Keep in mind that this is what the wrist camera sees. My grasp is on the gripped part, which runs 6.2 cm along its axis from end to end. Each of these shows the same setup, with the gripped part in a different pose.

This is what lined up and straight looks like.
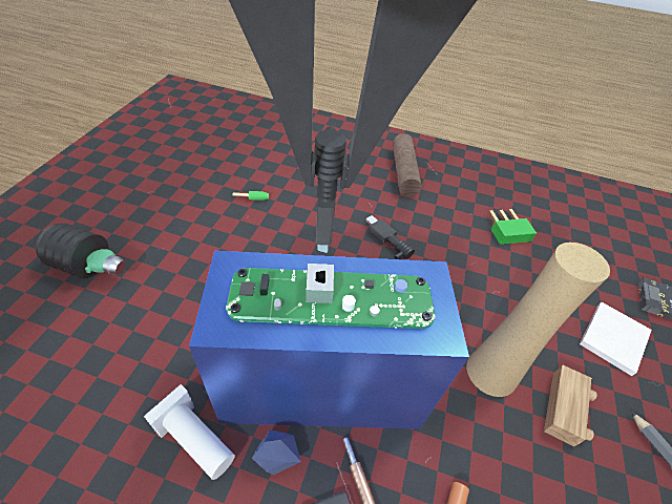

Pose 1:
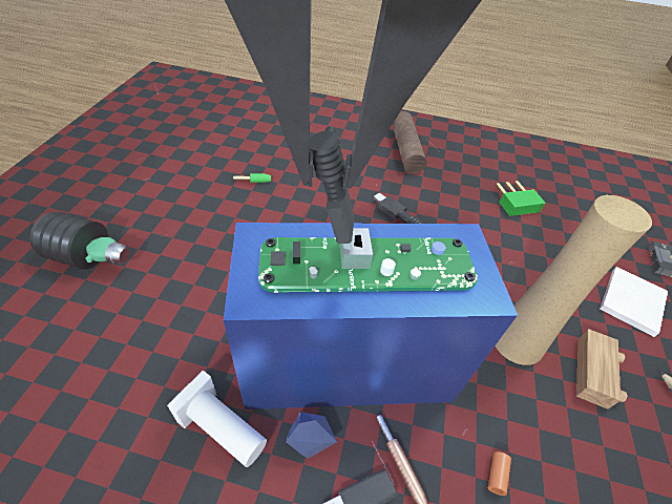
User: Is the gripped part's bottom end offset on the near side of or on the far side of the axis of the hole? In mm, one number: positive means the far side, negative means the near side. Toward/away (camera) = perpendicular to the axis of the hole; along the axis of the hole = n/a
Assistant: -5.0
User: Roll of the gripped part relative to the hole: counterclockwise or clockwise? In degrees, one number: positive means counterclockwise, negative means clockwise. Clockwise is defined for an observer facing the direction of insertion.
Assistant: -11
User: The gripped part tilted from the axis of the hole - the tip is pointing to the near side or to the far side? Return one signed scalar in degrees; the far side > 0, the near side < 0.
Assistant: 4
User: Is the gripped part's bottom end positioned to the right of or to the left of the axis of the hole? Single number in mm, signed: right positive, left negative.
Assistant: -3.6
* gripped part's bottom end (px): x=349, y=243
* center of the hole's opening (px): x=356, y=240

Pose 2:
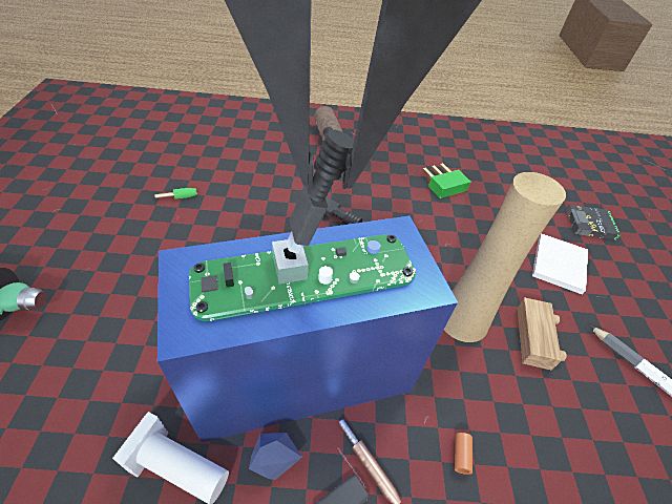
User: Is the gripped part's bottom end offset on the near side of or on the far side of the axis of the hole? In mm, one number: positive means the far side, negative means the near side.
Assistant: 0.9
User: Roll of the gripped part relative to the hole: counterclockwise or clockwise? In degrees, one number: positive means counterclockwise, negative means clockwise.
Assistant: -2
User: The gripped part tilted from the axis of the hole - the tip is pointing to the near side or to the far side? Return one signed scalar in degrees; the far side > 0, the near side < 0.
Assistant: -4
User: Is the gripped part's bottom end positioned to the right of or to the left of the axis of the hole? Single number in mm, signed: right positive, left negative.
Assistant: 1.3
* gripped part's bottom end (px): x=292, y=246
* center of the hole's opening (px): x=289, y=253

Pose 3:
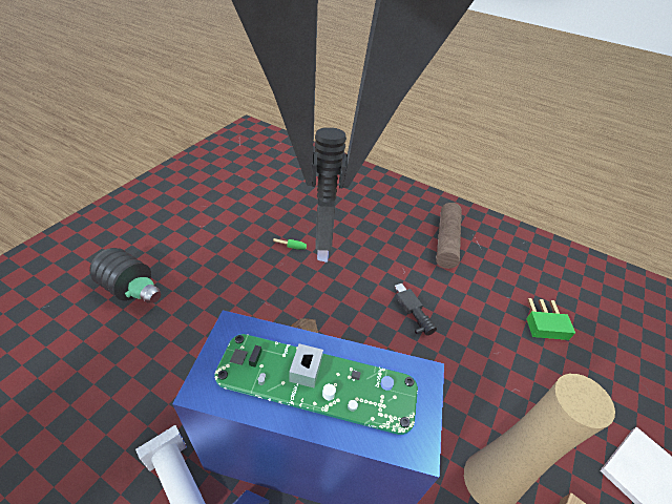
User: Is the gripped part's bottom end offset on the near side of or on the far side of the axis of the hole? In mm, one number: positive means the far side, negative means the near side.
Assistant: 21.2
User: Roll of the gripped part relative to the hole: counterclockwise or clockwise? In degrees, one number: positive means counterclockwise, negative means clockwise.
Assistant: 13
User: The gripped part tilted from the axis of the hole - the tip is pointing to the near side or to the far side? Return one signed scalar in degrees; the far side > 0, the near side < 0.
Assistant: -8
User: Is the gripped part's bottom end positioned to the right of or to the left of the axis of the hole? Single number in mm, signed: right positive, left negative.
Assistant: 4.9
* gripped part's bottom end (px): x=322, y=256
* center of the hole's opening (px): x=306, y=360

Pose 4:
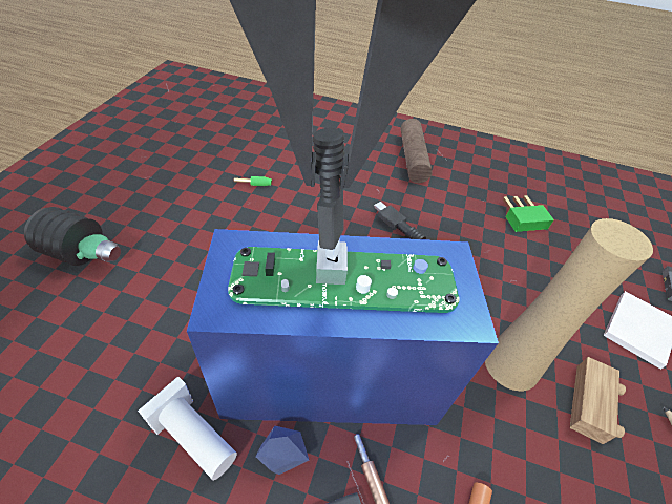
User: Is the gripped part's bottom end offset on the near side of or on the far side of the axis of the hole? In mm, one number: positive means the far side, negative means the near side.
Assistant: 0.0
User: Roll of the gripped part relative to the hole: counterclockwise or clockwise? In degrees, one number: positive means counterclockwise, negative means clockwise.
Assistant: -17
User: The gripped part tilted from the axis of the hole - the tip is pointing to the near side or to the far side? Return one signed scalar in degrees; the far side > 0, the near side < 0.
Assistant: -8
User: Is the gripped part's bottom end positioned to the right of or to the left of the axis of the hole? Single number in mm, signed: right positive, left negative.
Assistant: 0.0
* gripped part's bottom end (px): x=332, y=254
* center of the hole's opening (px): x=332, y=255

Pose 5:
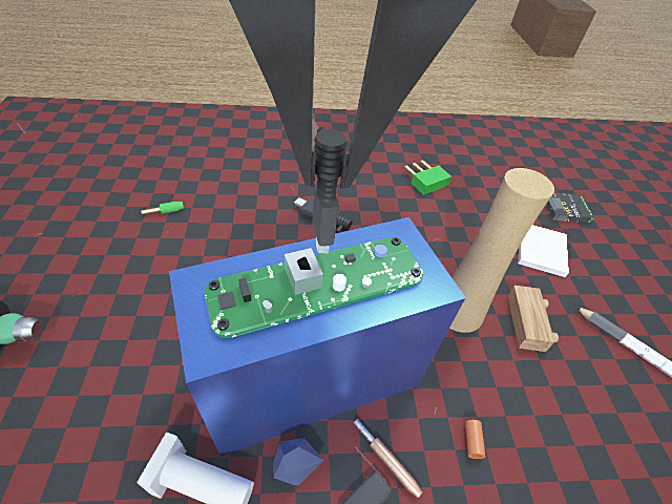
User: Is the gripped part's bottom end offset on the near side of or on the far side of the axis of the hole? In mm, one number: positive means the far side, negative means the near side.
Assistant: 4.3
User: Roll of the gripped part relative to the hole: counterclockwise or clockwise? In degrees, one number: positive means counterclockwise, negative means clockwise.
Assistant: -8
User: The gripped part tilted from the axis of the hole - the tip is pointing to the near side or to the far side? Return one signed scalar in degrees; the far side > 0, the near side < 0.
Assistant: -2
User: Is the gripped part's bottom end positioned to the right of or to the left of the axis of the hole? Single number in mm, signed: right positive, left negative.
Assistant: 8.8
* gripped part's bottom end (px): x=321, y=247
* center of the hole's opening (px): x=303, y=264

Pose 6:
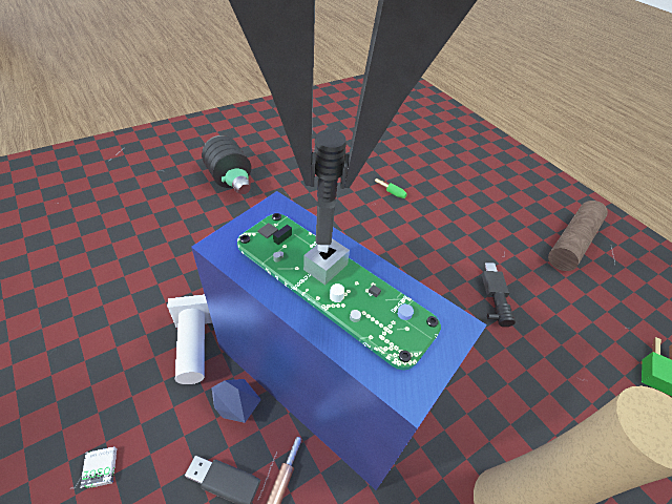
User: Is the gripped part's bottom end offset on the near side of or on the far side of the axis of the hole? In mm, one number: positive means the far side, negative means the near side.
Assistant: 2.1
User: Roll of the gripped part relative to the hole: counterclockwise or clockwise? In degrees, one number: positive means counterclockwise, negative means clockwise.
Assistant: 40
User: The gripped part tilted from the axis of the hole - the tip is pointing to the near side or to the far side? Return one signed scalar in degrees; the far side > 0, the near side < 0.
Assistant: 0
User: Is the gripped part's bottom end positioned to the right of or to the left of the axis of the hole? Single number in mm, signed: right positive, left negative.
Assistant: -2.5
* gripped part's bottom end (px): x=322, y=246
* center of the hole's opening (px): x=327, y=252

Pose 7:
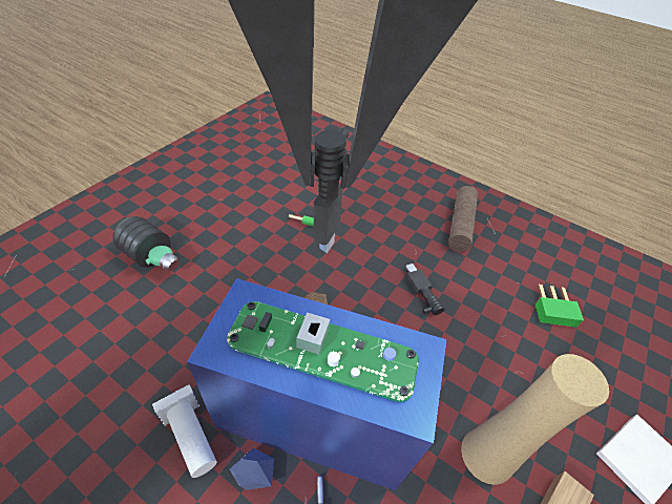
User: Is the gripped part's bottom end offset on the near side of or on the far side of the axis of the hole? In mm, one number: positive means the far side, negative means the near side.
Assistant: 12.4
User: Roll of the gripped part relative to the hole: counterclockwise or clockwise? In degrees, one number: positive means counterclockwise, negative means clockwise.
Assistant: -7
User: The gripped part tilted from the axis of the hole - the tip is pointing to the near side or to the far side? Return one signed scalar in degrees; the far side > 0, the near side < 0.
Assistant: 1
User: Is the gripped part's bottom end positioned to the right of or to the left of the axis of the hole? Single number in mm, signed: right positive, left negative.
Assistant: 3.5
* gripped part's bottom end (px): x=326, y=245
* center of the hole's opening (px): x=313, y=328
